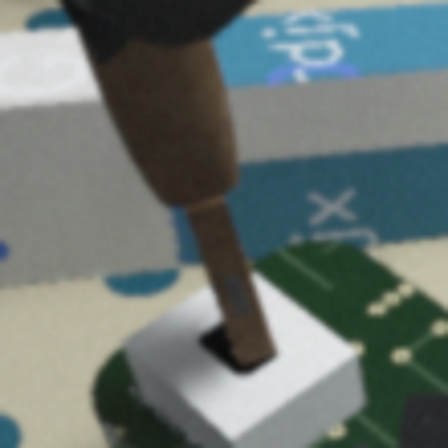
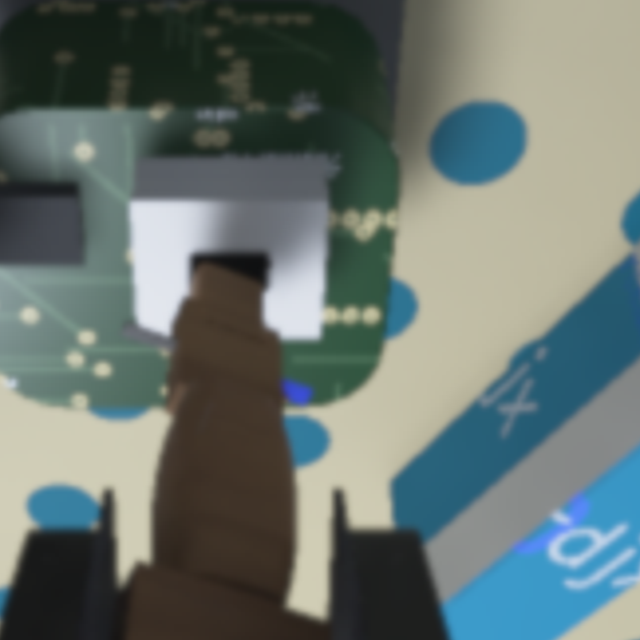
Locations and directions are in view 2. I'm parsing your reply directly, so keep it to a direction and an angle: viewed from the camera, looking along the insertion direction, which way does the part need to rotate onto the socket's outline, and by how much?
counterclockwise 23°
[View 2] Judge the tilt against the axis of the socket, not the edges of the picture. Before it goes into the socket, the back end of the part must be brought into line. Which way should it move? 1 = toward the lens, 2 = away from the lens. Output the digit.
2
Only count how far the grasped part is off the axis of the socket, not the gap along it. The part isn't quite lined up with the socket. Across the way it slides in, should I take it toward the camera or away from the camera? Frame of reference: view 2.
toward
